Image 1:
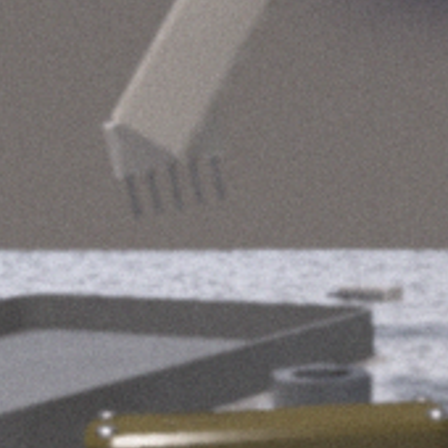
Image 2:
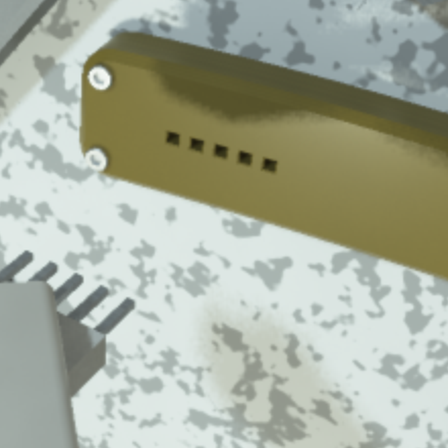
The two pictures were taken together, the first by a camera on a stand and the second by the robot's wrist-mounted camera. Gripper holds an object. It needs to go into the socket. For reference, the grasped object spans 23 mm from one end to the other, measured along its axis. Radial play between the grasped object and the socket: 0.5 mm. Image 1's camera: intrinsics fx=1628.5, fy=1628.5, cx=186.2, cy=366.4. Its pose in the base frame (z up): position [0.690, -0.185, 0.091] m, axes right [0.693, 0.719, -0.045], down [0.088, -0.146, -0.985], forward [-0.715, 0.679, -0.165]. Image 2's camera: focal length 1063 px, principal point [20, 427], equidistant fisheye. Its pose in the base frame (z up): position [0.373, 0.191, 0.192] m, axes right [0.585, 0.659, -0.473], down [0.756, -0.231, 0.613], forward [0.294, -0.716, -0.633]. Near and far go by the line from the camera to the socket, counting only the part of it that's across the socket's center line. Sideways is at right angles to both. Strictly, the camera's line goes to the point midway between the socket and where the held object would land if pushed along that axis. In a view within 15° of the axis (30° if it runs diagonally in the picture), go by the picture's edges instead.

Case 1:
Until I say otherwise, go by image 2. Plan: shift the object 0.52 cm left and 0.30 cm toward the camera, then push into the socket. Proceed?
Not yet. That move goes the wrong way. Tilt the object's back end 7 deg right and 9 deg toward the camera, pivoting on its leading end. Move the object 0.52 cm right and 0.30 cm toward the camera. Then slide it straight in.
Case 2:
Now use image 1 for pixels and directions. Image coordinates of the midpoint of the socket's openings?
[214, 421]
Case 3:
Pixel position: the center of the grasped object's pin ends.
[180, 208]
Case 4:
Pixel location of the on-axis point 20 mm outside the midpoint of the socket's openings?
[211, 340]
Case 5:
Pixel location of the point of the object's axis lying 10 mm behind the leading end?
[171, 167]
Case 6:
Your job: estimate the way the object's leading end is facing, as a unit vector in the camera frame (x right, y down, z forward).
[0.22, 0.94, 0.25]
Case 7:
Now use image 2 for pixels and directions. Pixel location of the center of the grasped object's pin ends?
[79, 278]
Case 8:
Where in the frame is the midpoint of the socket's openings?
[220, 152]
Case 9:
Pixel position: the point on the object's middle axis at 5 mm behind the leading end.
[60, 294]
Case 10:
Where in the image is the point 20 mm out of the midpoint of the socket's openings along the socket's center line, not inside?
[184, 197]
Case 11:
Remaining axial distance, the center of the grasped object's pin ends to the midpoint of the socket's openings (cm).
5.17 cm
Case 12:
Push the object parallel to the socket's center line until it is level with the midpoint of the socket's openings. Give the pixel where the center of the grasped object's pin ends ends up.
[192, 144]
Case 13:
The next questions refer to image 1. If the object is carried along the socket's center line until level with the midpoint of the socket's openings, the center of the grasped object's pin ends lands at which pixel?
[190, 423]
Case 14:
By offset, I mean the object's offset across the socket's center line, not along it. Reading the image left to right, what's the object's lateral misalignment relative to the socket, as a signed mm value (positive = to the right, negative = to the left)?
-6.0 mm
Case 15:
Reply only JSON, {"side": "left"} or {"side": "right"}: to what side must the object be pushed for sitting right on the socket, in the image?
{"side": "right"}
